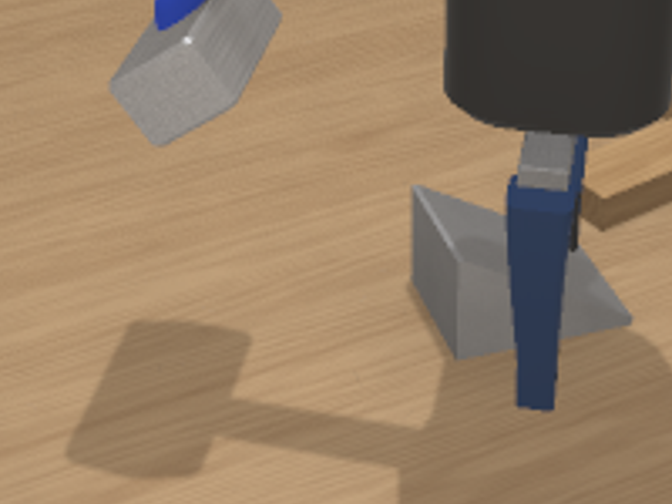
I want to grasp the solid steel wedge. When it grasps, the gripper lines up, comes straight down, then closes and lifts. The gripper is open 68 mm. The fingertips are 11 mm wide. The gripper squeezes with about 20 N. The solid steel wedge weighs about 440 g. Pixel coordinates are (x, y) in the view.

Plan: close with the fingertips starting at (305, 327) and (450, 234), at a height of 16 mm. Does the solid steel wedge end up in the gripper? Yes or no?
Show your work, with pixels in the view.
Way in: a finger hits the solid steel wedge at (451, 196).
Answer: No
